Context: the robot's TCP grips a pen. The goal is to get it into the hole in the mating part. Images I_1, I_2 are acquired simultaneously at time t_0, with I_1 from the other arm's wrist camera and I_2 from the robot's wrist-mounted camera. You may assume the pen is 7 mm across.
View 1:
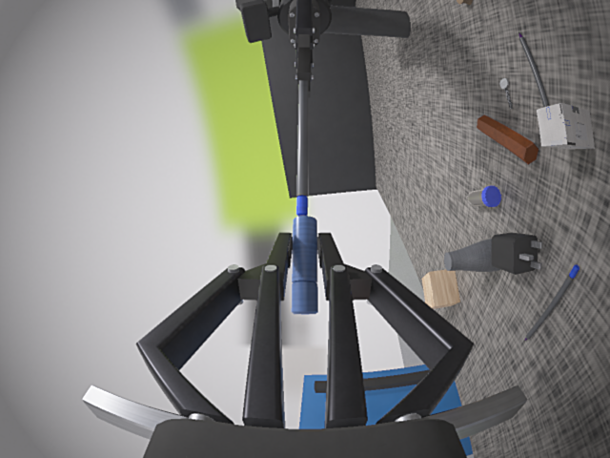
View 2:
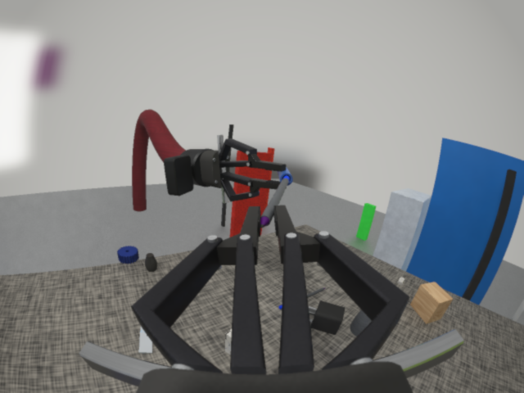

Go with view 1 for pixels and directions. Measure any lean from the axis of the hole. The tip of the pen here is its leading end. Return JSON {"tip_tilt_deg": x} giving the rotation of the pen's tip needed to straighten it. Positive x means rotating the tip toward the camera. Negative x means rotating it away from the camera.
{"tip_tilt_deg": 12}
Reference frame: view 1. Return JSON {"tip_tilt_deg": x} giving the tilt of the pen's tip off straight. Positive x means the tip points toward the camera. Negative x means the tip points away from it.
{"tip_tilt_deg": -12}
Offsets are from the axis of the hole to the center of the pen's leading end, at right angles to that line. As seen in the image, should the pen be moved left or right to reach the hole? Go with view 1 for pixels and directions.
Right
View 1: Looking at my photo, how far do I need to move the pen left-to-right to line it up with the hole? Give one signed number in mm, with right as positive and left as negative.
+2 mm
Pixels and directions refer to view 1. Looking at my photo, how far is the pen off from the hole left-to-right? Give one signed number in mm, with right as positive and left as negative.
-2 mm
